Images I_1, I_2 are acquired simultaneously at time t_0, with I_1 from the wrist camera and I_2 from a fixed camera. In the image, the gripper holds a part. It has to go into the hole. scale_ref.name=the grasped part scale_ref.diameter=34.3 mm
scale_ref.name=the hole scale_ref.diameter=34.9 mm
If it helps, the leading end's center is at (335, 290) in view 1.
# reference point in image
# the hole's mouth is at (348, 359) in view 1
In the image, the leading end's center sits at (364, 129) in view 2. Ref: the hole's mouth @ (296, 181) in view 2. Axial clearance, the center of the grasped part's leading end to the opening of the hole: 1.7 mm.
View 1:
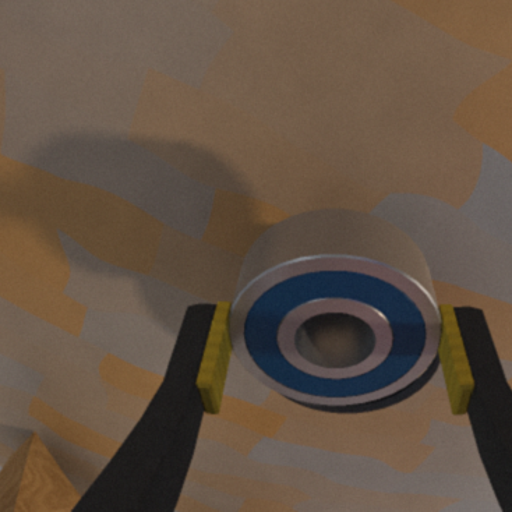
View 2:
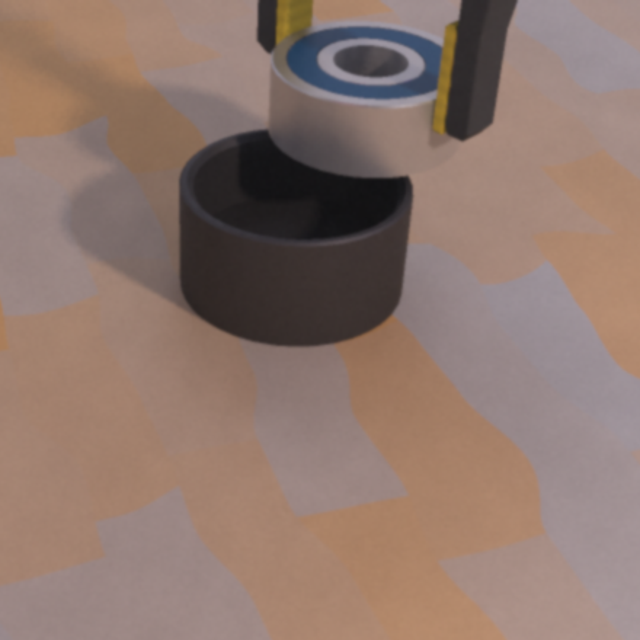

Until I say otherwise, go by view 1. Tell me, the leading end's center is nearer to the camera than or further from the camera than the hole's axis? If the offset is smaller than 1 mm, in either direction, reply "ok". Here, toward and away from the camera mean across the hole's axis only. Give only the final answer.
nearer
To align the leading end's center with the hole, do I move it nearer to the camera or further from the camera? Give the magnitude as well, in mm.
20.1 mm further
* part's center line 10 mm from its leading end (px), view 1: (335, 329)
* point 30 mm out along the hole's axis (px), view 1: (353, 486)
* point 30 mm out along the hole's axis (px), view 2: (305, 8)
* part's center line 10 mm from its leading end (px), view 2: (369, 76)
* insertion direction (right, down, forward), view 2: [-0.04, 0.76, 0.64]
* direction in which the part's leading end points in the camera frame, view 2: [-0.04, 0.76, 0.64]
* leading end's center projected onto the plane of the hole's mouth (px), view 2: (364, 138)
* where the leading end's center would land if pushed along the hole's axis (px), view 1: (335, 284)
